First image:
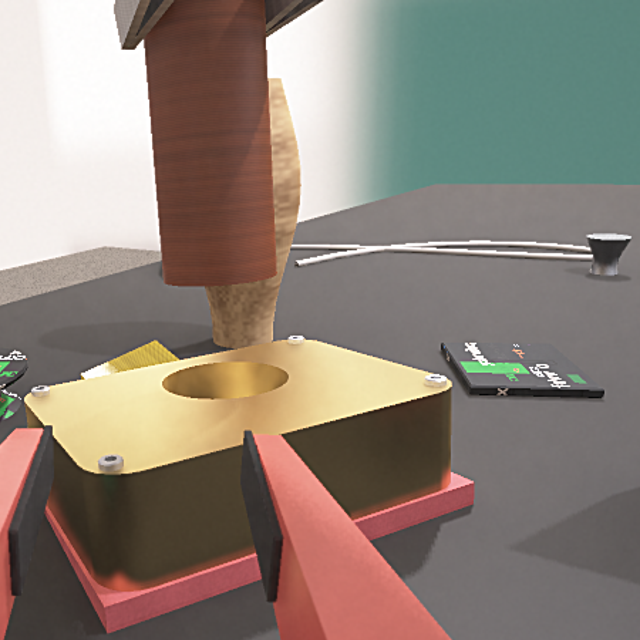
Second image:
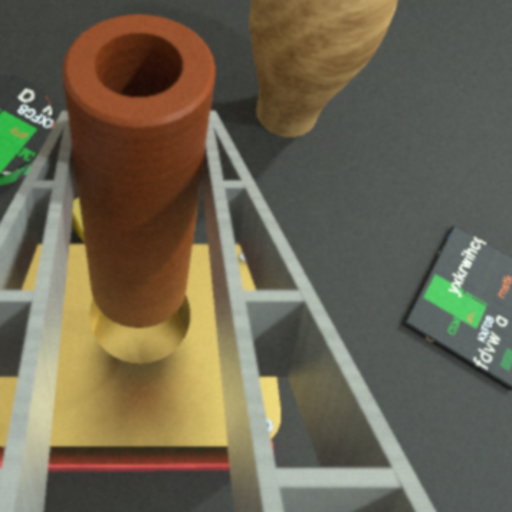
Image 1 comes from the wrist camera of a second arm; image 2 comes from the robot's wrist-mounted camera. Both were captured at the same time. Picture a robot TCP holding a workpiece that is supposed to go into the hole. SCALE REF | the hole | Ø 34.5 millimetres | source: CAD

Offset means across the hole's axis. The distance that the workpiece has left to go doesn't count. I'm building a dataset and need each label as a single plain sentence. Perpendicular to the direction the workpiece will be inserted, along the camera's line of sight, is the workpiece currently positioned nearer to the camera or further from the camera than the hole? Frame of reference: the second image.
It is positioned nearer to the camera.

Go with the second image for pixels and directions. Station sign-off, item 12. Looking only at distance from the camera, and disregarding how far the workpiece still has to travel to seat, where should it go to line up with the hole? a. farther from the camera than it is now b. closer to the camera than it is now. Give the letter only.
a
